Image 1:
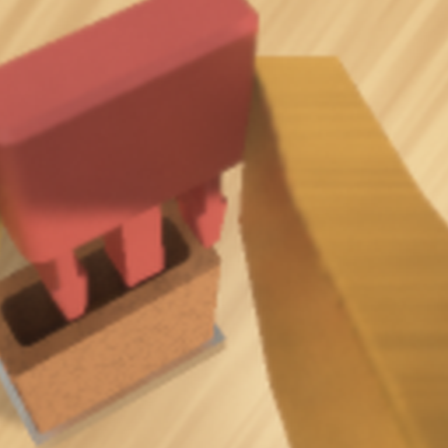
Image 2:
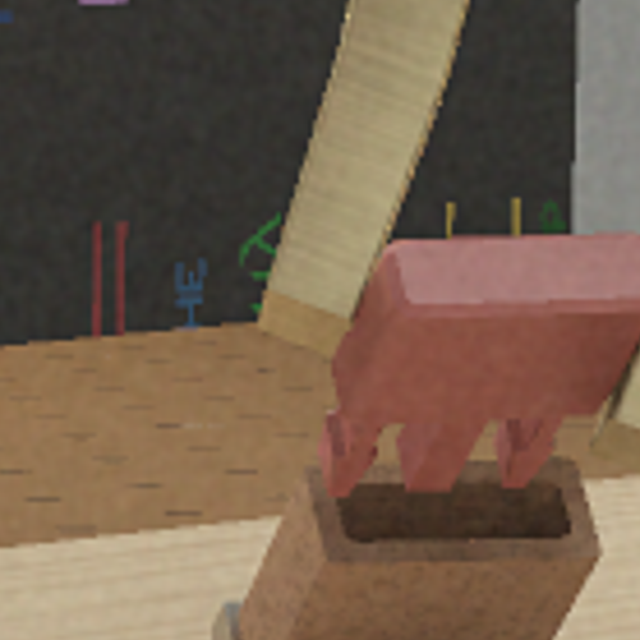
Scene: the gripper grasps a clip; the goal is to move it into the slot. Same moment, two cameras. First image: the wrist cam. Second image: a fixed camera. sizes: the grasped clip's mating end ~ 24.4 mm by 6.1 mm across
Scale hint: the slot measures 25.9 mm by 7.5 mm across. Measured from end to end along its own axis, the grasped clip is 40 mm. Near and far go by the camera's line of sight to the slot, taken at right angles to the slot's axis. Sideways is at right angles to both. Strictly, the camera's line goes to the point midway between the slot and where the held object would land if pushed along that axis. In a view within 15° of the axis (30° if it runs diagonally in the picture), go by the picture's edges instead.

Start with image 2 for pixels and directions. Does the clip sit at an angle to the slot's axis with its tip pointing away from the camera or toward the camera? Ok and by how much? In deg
away, 6°
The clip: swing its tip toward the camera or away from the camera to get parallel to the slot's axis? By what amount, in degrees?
toward, 6°
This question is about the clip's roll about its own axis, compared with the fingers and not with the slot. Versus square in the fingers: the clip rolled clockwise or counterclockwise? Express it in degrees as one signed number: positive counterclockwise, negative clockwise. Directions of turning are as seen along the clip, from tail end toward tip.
29
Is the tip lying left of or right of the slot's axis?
left
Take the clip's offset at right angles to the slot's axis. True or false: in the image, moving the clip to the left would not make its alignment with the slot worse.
False
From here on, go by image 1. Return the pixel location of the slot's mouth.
(96, 279)
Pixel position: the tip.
(134, 261)
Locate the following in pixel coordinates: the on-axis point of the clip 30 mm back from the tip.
(119, 112)
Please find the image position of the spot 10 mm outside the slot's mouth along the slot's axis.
(90, 247)
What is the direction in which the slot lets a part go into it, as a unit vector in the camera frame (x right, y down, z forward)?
[0.04, 0.45, 0.89]
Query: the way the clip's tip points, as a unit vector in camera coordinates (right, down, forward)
[0.05, 0.54, 0.84]
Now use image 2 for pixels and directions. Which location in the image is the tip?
(421, 467)
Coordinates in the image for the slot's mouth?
(453, 510)
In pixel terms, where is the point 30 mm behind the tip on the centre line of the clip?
(501, 320)
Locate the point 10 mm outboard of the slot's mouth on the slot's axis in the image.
(480, 456)
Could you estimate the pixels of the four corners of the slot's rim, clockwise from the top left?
(331, 484), (558, 479), (574, 537), (346, 542)
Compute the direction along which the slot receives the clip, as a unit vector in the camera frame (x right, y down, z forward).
[-0.18, 0.55, 0.82]
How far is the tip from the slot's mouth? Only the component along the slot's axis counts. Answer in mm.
5.0 mm
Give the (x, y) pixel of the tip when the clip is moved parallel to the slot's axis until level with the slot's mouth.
(408, 494)
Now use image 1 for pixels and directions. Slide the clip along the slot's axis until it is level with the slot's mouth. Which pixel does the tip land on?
(135, 277)
